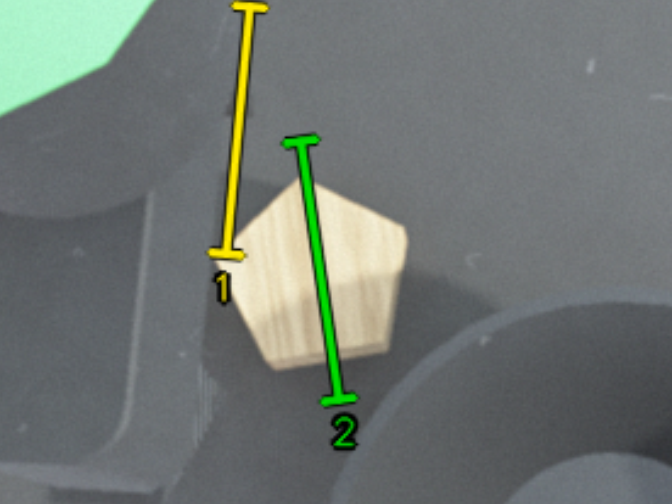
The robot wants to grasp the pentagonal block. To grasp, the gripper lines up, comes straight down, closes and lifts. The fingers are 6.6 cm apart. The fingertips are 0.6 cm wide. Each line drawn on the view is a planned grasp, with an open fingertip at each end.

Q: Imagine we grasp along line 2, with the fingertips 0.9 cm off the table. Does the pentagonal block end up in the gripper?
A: Yes
